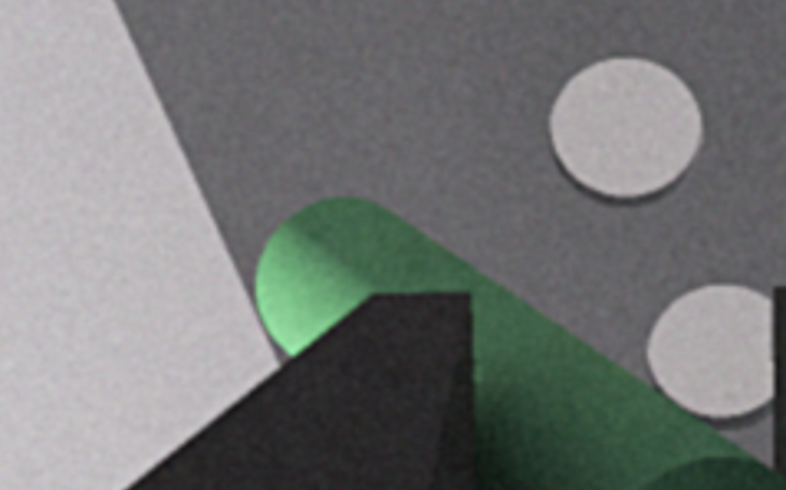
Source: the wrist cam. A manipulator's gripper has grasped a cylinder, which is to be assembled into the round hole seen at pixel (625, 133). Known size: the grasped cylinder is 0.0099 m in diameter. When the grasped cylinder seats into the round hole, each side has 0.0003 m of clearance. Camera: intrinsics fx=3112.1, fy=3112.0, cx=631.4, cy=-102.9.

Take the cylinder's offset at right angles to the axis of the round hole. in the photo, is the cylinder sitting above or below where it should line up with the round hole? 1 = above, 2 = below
2
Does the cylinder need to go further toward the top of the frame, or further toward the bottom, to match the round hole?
Further toward the top
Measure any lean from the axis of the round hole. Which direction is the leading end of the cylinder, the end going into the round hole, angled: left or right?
left
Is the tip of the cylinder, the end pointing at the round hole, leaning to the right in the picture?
No
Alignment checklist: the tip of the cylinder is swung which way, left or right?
left
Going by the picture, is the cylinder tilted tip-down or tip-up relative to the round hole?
tip-down
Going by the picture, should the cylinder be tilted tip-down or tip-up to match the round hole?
tip-up
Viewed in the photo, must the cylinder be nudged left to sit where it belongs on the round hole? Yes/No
No
